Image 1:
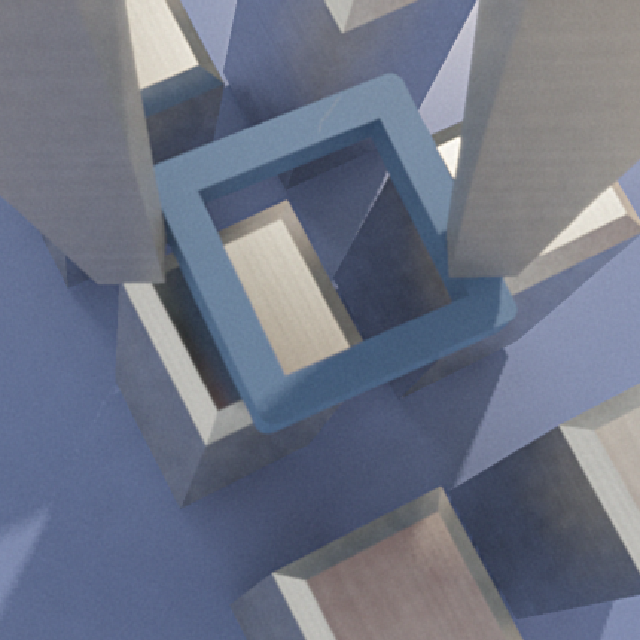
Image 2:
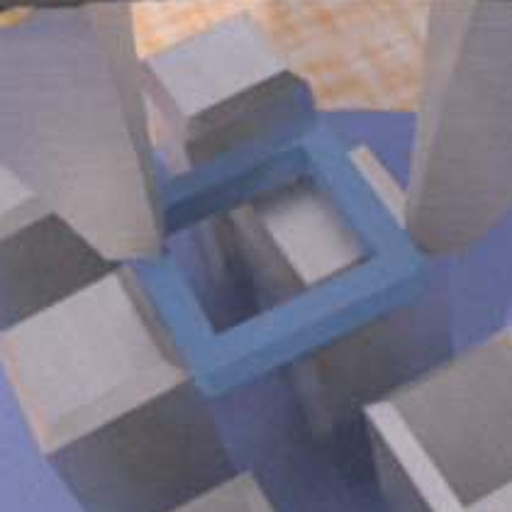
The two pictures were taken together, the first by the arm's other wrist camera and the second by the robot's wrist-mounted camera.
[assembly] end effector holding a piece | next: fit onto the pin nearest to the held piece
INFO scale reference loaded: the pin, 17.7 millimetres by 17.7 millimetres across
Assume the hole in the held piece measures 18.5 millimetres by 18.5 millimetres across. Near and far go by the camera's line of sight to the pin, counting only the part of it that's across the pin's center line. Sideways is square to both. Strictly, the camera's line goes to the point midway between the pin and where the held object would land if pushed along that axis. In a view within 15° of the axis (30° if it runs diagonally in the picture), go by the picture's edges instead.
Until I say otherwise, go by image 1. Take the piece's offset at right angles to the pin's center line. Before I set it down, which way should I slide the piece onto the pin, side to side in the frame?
Left
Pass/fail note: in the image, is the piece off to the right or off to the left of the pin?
Off to the right
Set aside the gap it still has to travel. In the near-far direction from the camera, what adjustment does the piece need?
Move it nearer the camera.
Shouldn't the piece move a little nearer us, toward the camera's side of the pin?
Yes
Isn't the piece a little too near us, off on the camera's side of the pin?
No
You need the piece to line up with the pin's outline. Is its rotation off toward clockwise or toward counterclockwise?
It's off toward clockwise.
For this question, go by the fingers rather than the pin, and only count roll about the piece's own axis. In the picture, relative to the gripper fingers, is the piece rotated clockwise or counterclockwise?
It's rotated counterclockwise.
